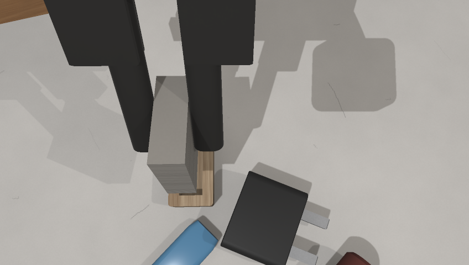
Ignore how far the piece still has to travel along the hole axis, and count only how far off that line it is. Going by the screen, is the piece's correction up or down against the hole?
The correction is up on the screen.
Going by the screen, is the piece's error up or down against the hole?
The error is down on the screen.
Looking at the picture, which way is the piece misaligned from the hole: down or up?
Down
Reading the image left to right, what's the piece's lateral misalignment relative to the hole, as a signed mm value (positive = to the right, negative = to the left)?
+0.9 mm
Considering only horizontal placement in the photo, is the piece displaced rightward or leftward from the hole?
It's displaced rightward.
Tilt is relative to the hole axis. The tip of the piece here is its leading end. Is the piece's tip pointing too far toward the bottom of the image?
Yes
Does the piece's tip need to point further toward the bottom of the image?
No
